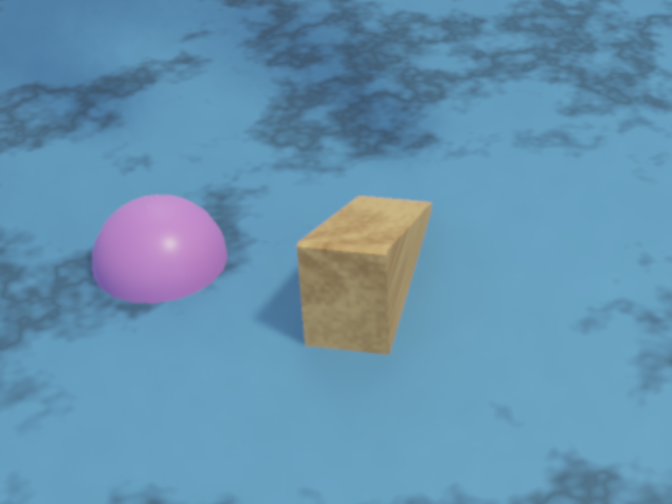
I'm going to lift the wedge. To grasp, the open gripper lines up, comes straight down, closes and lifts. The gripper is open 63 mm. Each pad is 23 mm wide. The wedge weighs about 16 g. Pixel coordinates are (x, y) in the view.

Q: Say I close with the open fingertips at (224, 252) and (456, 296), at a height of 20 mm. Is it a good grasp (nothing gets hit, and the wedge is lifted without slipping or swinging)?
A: Yes.
